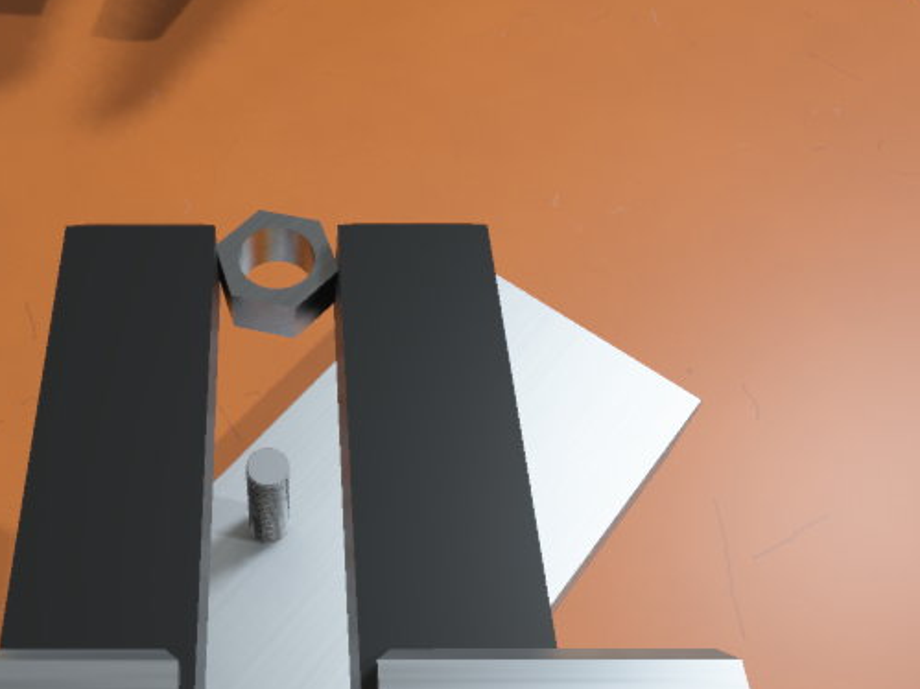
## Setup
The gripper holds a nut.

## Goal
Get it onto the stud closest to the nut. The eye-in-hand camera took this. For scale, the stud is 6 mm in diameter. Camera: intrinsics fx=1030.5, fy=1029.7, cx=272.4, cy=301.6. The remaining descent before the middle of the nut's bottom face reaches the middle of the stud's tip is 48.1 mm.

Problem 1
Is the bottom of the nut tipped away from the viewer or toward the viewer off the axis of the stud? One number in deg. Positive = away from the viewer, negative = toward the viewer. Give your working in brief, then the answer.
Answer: Bottom at [277, 290]
10 mm back along its center line: [276, 221]
If it were straight, that would be at [277, 217]
The difference has a component of 3.9 px toward the viewer
At about 9.08 px/mm, that's 3.9 / 9.08 = 0.4 mm
Its top leans asin(0.4 / 10) = 2° that way, so its bottom points away from the viewer
=> 2
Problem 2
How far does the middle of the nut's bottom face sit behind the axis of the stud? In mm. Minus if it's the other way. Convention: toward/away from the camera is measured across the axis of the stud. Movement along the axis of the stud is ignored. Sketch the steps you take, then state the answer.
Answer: Bottom at [277, 290], stud at [268, 466]
Gap along the axis ≈ 48.1 mm
Pushed straight on, it lands at [277, 518]
Its miss has a component of 52.2 px toward the viewer
Scale that way ≈ 6.98 px/mm
Offset = 52.2 / 6.98 = 7.5 mm
=> -7.5
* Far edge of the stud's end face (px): [267, 446]
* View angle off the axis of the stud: 28 deg
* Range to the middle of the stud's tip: 13.8 cm
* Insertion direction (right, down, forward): [0.00, 0.60, 0.80]
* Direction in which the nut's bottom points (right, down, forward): [0.01, 0.56, 0.83]
